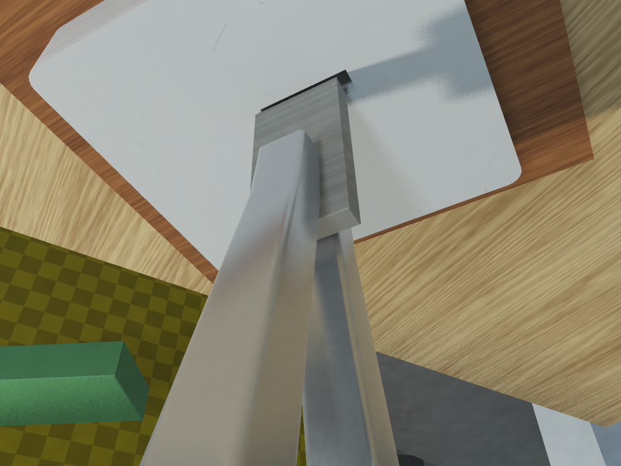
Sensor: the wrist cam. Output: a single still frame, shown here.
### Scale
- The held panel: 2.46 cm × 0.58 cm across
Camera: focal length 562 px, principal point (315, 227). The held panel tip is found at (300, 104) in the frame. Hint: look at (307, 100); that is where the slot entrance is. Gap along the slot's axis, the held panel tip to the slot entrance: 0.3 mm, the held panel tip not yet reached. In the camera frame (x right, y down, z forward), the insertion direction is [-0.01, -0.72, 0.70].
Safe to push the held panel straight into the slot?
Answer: Not yet. Move the held panel 2 mm right and 1 mm toward the camera. Then guide it straight in.
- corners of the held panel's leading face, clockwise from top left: (255, 114), (336, 76), (345, 93), (266, 129)
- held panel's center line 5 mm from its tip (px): (300, 115)
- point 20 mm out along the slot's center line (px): (308, 146)
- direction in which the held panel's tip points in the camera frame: [-0.03, -0.74, 0.67]
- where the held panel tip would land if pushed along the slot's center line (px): (300, 103)
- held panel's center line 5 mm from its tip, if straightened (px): (299, 114)
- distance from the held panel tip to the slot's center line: 2 mm
